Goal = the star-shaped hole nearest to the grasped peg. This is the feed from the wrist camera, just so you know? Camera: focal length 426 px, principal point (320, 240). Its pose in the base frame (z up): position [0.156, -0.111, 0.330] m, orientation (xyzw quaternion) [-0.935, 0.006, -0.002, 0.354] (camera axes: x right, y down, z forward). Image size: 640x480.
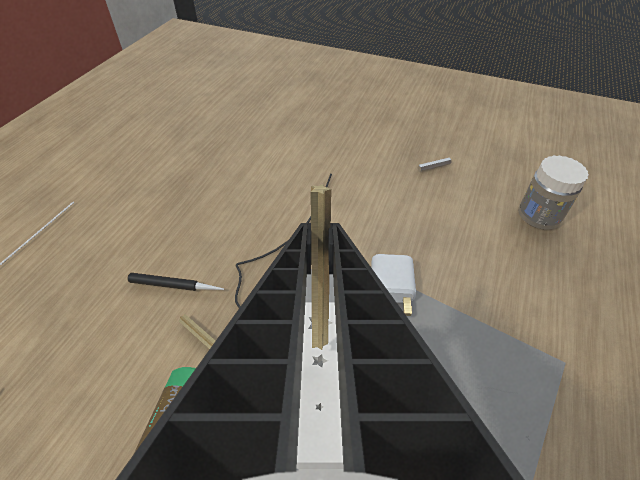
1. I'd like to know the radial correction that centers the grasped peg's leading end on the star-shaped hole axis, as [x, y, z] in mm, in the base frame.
[0.0, 0.0, 0.0]
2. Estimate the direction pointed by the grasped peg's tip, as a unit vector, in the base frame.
[-0.01, -0.27, -0.96]
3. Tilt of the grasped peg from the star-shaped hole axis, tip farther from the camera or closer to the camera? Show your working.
If it were straight, the grasped peg would be seen about 41° from end-on
It's seen about 43° from end-on
Its back end leans 43 - 41 = 2° farther from the camera, so its tip points closer to the camera
Answer: Closer
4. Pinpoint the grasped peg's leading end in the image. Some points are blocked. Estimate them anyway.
(319, 344)
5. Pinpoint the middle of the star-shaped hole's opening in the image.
(319, 360)
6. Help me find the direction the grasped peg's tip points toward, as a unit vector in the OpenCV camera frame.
[0.00, 0.84, 0.54]
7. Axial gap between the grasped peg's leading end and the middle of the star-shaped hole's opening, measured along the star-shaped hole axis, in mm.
11.8 mm
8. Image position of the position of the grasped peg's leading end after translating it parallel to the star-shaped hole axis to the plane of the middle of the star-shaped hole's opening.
(319, 360)
